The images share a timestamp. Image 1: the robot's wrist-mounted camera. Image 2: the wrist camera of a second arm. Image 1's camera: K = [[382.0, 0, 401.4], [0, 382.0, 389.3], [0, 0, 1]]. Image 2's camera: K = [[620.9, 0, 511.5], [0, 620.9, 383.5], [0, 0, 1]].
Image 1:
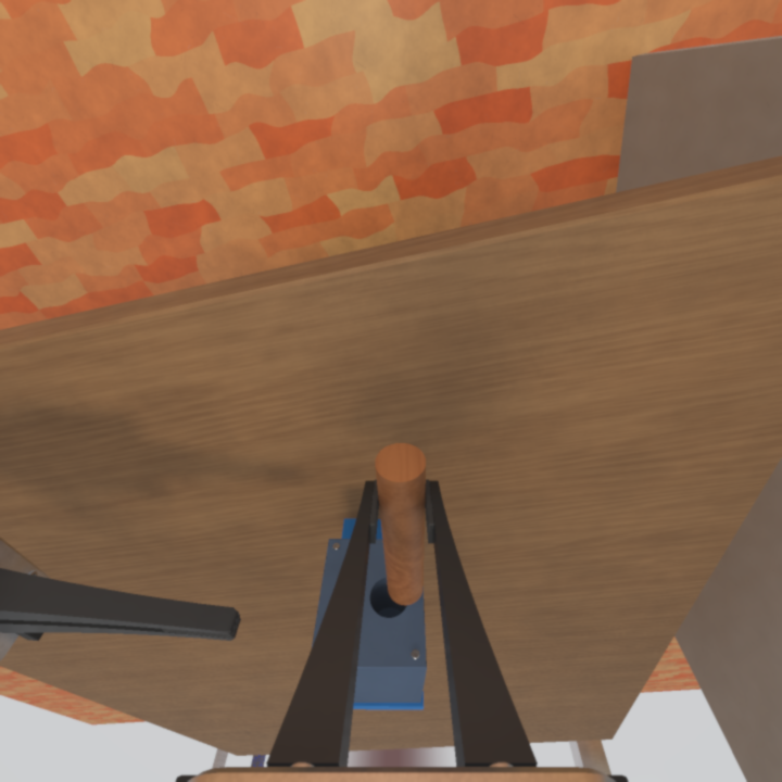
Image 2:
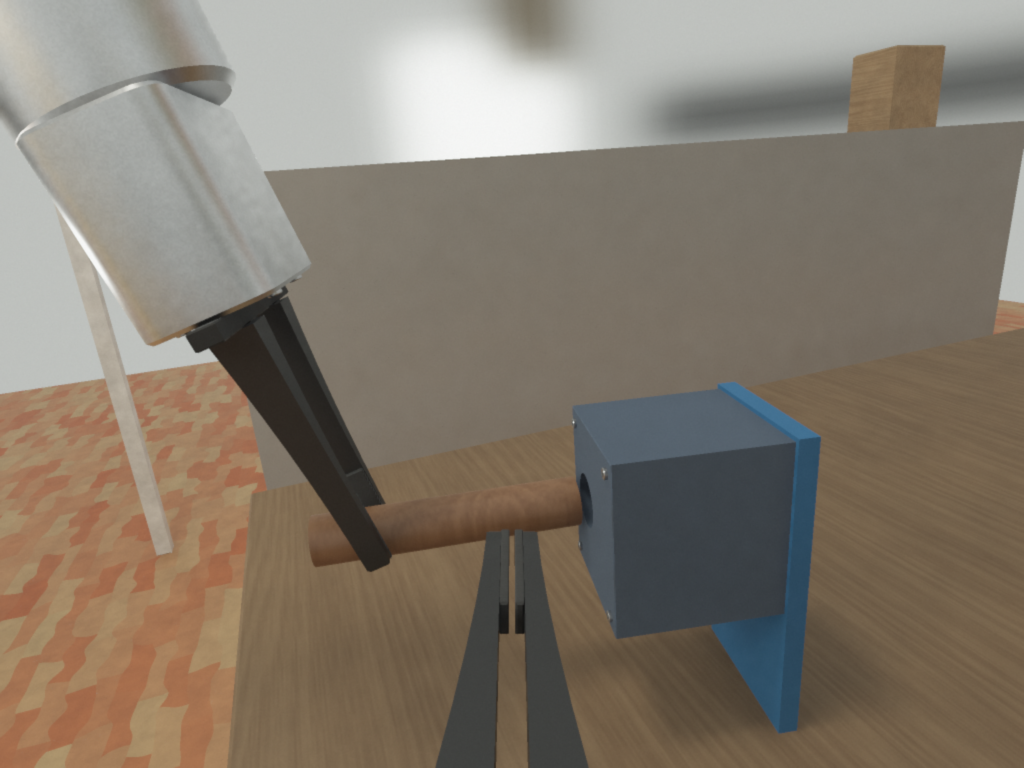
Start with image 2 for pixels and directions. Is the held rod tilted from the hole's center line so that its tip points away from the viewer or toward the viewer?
away
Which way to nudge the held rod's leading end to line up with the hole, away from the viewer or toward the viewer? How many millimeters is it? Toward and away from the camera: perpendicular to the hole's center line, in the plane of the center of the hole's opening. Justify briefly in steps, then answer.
Image 2: tip at [575, 500], hole at [586, 500]
Image 1: tip at [405, 586], hole at [389, 596]
Let g be the gap along the axis, d the offset away from image 2's camera, and s the offset downward in image 2
s ≈ -0.4 mm
In image 2 it looks 4.2 mm out along the axis: 0.98 g + 0.18 d = 4.2
In image 1 it looks 9.1 mm across the axis (right is positive): 0.89 d - 0.46 s = 9.1
Solving: g = 2.4 mm, d = 10.0 mm
Answer: toward, 10.0 mm
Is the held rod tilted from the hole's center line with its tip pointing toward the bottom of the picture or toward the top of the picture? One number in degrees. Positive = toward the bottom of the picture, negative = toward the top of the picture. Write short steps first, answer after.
Tip at [575, 500]
50 mm back along its center line: [454, 519]
If it were straight, that would be at [453, 516]
The difference has a component of 3.1 px toward the bottom of the picture
At about 2.55 px/mm, that's 3.1 / 2.55 = 1.2 mm
Its rear end leans asin(1.2 / 50) = 1° that way, so its tip points toward the top of the picture
Answer: -1
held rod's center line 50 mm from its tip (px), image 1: [403, 537]
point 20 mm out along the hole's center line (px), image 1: [389, 579]
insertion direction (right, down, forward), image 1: [-0.02, 0.78, 0.62]
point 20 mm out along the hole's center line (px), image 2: [536, 506]
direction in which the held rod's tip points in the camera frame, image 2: [0.98, -0.13, 0.13]
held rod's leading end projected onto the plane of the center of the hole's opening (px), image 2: [581, 499]
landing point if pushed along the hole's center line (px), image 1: [405, 588]
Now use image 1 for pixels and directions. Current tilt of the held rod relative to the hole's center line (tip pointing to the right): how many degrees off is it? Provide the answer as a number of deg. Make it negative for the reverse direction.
2
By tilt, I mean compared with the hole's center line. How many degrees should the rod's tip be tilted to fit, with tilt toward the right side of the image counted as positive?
-2°
